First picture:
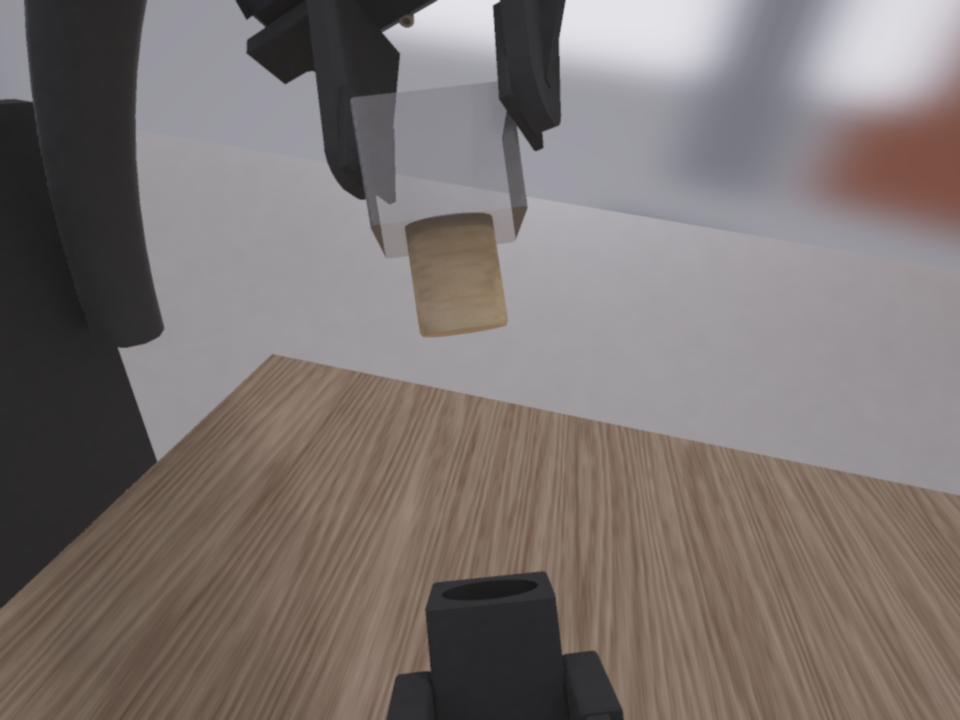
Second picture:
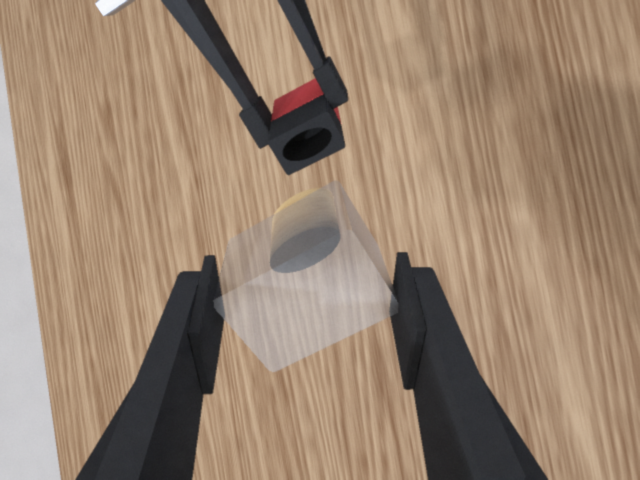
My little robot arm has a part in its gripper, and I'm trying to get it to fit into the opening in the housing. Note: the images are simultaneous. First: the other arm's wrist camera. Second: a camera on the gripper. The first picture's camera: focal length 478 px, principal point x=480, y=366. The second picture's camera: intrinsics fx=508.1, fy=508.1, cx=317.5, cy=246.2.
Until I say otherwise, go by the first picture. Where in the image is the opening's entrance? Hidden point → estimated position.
x=489, y=589
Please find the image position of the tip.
x=464, y=331
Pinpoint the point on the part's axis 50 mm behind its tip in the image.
x=434, y=124
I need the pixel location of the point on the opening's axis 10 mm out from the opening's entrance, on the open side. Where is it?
x=485, y=544
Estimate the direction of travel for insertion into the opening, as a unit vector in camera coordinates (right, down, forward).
[0.10, 0.99, -0.10]
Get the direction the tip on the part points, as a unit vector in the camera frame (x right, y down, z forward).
[0.15, 0.99, -0.06]
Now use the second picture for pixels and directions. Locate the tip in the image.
x=302, y=207
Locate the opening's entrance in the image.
x=306, y=144
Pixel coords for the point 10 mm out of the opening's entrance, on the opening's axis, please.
x=307, y=154
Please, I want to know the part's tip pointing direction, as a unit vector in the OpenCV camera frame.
[-0.05, -0.50, 0.87]
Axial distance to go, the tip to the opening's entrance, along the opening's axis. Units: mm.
59.1 mm
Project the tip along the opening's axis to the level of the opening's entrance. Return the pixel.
x=301, y=137
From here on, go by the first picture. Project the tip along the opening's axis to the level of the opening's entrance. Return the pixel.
x=491, y=595
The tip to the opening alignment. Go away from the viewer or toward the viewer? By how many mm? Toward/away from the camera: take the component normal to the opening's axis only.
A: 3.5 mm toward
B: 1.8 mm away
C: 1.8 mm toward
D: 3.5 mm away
D
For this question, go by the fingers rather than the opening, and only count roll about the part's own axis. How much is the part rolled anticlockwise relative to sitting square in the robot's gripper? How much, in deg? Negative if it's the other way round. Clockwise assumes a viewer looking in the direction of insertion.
30.1
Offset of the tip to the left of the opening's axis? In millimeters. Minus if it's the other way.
-0.3
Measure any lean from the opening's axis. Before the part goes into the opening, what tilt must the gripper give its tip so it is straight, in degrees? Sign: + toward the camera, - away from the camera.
+2.3°
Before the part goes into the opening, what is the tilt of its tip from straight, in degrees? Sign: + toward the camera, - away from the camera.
-2.3°
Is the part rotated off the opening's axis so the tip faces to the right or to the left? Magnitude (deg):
right, 2.7°
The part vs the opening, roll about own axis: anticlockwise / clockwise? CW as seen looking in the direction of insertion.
anticlockwise
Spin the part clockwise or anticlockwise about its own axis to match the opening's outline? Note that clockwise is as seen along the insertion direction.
clockwise
